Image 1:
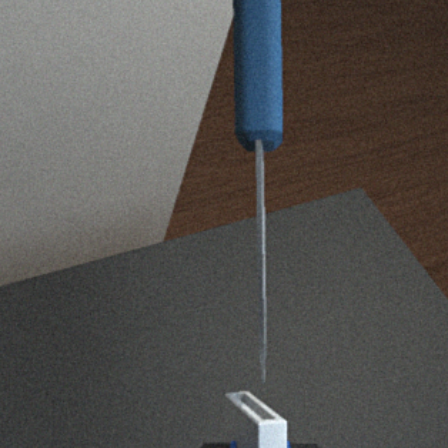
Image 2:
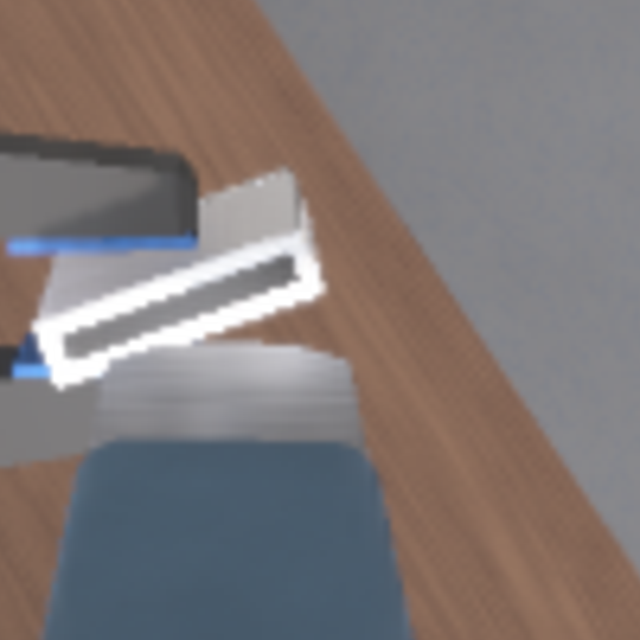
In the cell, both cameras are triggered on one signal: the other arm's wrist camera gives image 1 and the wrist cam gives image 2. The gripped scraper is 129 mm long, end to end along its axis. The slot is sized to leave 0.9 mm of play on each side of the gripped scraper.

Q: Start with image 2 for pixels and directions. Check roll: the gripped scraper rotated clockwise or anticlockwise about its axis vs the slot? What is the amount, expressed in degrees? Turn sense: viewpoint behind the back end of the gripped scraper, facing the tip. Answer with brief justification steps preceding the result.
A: Across its tip, its midline runs from (164, 346) to (290, 347)
Matched to the slot, that would run from (168, 367) to (286, 325)
So it's rolled about 20° clockwise
Final answer: Clockwise, 20 degrees

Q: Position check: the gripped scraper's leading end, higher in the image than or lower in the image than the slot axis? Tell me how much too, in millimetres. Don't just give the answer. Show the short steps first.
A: Tip at (227, 346), slot at (179, 308)
Gap along the axis ≈ 5.5 mm
Pushed straight in, it lands at (226, 333)
Its miss has a component of 24.8 px toward the bottom of the picture
Scale that way ≈ 10.68 px/mm
Offset = 24.8 / 10.68 = 2.3 mm
Final answer: Lower, 2.3 mm

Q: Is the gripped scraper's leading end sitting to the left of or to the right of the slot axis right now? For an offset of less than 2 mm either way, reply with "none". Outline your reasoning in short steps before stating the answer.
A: Tip at (227, 346), slot at (179, 308)
Gap along the axis ≈ 5.5 mm
Pushed straight in, it lands at (226, 333)
Its miss has a component of 47.6 px to the right
Scale that way ≈ 10.68 px/mm
Offset = 47.6 / 10.68 = 4.5 mm
Final answer: Right

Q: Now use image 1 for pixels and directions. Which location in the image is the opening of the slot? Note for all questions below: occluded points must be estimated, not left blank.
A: (253, 405)

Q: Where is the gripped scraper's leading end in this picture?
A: (263, 377)

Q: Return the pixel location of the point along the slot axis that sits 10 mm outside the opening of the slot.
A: (252, 361)

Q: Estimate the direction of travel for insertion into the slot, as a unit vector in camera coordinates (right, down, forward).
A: [0.01, 1.00, -0.02]

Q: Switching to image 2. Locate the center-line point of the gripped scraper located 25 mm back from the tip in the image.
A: (227, 411)

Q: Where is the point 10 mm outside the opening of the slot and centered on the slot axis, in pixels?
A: (177, 331)

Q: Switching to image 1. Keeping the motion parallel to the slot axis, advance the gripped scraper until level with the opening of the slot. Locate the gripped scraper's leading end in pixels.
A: (263, 400)

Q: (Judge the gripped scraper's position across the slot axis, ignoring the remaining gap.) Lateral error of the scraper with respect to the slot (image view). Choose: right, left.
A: Right

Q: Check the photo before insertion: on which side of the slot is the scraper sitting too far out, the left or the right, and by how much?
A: The right, 2.5 mm

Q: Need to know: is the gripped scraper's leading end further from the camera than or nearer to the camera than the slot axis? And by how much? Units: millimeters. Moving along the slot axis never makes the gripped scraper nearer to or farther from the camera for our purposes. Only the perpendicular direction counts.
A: Further, 4.4 mm

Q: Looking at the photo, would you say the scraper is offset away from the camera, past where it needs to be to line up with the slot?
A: Yes
